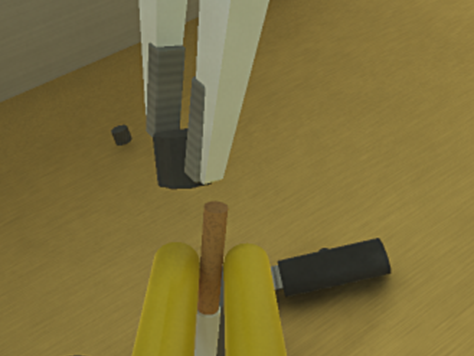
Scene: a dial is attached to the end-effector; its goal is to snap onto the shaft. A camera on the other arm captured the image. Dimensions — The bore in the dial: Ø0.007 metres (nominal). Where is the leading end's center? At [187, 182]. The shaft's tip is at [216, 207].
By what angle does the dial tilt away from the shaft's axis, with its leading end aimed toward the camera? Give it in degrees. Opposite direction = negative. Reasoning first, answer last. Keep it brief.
If it were straight, the dial would be seen about 62° from end-on
It's seen about 77° from end-on
Its back end leans 77 - 62 = 15° away from the camera, so its leading end points toward the camera
Answer: +15

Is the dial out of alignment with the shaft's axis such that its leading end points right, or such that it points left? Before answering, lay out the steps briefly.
Leading end at [187, 182]
10 mm back along its center line: [183, 145]
If it were straight, that would be at [188, 148]
The difference has a component of 5.4 px left
At about 3.77 px/mm, that's 5.4 / 3.77 = 1.4 mm
Its back end leans asin(1.4 / 10) = 8° that way, so its leading end points right
Answer: Right

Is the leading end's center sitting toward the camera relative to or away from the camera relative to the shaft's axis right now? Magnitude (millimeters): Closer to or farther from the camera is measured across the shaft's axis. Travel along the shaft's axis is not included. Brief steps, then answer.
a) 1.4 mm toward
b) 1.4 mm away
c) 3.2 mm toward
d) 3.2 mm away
Leading end at [187, 182], shaft at [216, 207]
Gap along the axis ≈ 5.5 mm
Pushed straight on, it lands at [186, 199]
Its miss has a component of 5.8 px away from the camera
Scale that way ≈ 1.81 px/mm
Offset = 5.8 / 1.81 = 3.2 mm
Answer: d

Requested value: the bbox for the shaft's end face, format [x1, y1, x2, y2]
[203, 201, 228, 213]

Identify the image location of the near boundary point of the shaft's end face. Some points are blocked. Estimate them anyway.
[215, 213]

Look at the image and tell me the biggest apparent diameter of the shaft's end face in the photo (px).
24 px

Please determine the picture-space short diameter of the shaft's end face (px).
12 px

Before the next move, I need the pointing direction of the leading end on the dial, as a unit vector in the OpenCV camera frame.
[0.07, 0.95, 0.30]

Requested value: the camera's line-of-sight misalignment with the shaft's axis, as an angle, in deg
60 deg

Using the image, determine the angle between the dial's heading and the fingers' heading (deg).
21 deg

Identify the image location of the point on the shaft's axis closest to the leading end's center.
[217, 189]
